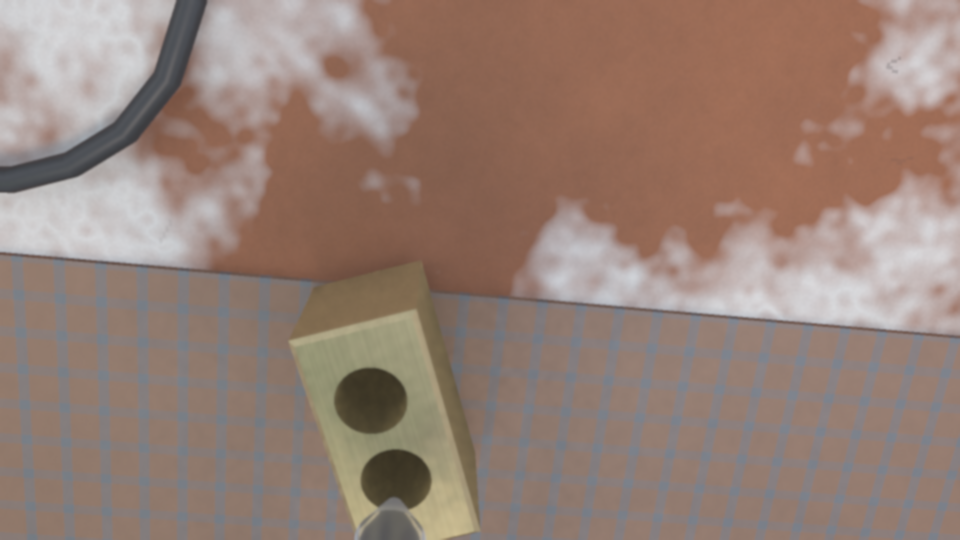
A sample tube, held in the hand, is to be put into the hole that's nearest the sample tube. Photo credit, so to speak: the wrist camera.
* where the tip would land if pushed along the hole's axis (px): (396, 479)
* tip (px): (394, 504)
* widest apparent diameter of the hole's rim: 71 px
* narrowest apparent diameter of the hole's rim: 62 px
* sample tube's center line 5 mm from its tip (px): (392, 519)
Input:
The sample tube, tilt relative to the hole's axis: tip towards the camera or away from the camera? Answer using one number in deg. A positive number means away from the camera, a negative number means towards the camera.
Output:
-0.1
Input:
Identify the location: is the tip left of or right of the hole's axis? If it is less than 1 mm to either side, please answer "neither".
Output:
neither
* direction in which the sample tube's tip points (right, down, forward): [-0.04, -0.29, 0.95]
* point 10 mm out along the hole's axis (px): (393, 507)
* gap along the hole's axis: 9.6 mm
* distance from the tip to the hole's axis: 0.3 mm
